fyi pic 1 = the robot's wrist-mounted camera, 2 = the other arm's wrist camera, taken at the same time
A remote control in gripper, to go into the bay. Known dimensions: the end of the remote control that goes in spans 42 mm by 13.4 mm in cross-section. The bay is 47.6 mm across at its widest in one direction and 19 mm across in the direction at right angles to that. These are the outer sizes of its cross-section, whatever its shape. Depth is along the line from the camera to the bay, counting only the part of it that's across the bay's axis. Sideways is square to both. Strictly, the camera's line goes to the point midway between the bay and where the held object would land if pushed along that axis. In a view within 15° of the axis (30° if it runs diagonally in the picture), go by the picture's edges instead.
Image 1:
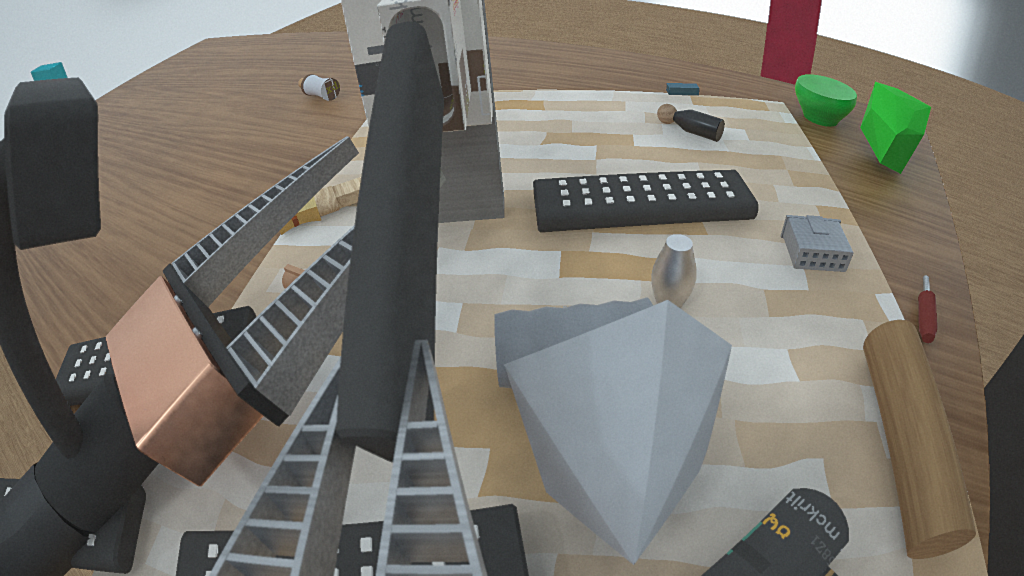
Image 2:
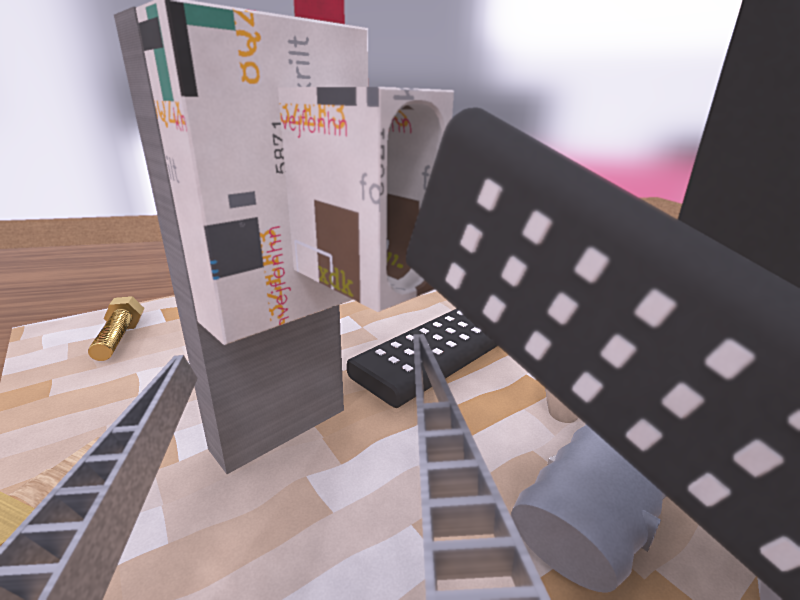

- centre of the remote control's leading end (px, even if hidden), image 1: (417, 66)
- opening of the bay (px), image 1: (422, 69)
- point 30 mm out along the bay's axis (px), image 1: (411, 101)
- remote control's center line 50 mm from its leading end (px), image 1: (405, 177)
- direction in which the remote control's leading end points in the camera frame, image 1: [-0.04, -0.90, 0.44]
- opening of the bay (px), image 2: (415, 204)
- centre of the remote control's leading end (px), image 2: (439, 193)
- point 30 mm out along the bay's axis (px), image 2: (516, 229)
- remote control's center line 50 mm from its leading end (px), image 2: (619, 326)
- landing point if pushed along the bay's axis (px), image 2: (415, 188)
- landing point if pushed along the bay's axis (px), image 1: (420, 59)

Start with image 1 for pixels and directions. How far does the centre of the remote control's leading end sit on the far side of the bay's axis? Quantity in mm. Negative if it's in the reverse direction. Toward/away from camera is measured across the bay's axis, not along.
-3.4

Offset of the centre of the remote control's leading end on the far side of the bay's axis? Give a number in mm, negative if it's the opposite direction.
-3.4

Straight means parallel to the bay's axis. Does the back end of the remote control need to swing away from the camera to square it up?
No

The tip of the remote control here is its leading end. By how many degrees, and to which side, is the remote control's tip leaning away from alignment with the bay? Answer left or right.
10 degrees, left

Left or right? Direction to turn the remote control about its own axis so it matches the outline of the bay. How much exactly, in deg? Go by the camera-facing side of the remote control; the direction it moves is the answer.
right, 2°

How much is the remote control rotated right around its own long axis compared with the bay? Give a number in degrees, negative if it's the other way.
-2

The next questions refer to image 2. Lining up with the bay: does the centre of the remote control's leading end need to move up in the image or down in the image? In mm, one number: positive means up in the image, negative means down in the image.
-3.9

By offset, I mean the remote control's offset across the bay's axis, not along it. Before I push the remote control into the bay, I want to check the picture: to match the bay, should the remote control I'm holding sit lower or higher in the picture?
lower
